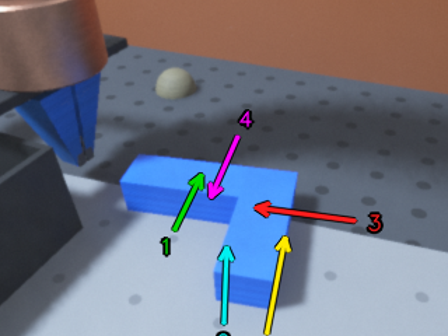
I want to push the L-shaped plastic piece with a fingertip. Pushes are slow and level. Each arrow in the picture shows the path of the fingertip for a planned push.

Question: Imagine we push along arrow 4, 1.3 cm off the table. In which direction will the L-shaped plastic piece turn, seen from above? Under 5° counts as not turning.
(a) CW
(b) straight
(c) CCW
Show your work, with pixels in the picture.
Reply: The push goes from (237, 137) to (211, 196).
In the picture, it goes mostly down.
The center of mass is at (224, 210).
The push's line passes left of the center of mass.
Pushing down, left of the center of mass, turns it counterclockwise.
Answer: c
